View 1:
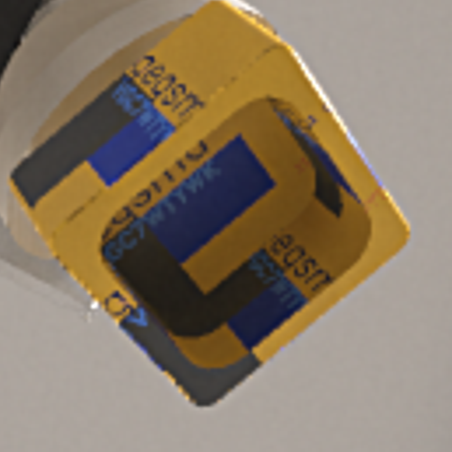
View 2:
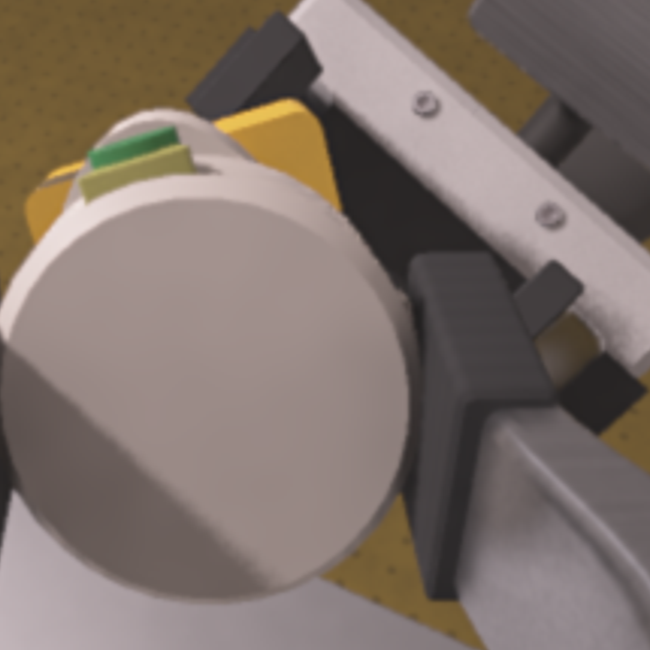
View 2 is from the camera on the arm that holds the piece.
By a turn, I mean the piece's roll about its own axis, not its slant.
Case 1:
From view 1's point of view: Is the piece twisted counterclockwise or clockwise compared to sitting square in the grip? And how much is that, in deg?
clockwise, 15°

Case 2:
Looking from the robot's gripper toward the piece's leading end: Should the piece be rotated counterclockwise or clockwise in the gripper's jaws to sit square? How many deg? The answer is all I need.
clockwise, 15°
